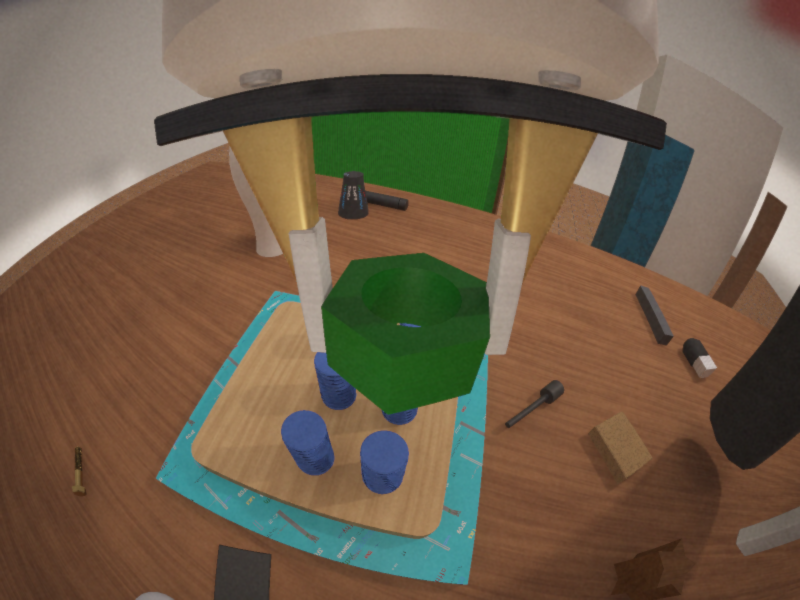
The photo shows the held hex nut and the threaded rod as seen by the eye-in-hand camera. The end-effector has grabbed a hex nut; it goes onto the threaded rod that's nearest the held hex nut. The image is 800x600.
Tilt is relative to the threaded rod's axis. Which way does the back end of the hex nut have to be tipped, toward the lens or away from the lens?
Toward the lens
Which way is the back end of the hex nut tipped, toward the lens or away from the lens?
Away from the lens
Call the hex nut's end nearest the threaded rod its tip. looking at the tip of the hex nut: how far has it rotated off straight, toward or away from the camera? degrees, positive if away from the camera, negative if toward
-5°
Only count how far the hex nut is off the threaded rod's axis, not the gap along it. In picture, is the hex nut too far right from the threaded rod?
Yes
